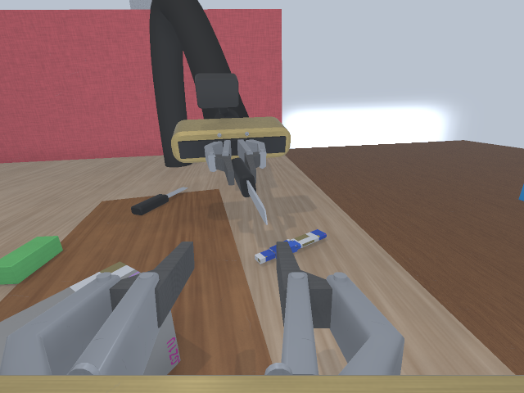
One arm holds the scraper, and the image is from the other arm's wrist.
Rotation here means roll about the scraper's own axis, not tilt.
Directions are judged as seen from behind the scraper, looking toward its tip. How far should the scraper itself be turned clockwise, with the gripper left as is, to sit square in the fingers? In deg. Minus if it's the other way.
-7
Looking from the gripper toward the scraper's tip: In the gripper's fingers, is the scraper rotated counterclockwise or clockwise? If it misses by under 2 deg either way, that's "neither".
Clockwise
